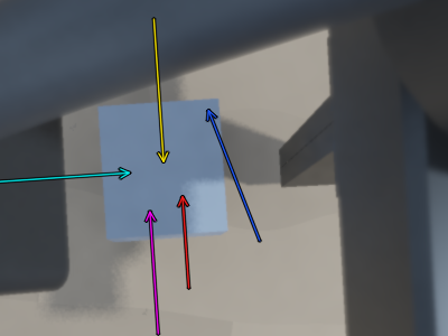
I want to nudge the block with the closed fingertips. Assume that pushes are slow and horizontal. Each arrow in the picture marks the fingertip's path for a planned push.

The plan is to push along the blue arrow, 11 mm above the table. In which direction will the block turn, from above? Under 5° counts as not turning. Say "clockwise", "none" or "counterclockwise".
counterclockwise

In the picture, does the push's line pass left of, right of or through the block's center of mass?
Right of it

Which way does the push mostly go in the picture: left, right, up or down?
up

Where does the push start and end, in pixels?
From (259, 240) to (208, 110)
